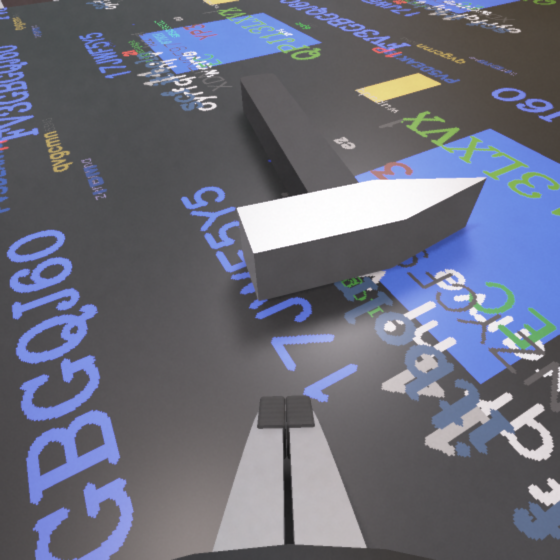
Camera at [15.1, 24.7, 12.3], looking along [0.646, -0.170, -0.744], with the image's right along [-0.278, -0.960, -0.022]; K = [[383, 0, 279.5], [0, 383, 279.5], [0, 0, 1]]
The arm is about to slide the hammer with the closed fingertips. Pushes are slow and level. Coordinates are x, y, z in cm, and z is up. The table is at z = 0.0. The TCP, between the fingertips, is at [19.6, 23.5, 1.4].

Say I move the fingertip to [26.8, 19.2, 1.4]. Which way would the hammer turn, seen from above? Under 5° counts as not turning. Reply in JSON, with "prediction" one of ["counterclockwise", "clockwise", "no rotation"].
{"prediction": "clockwise"}
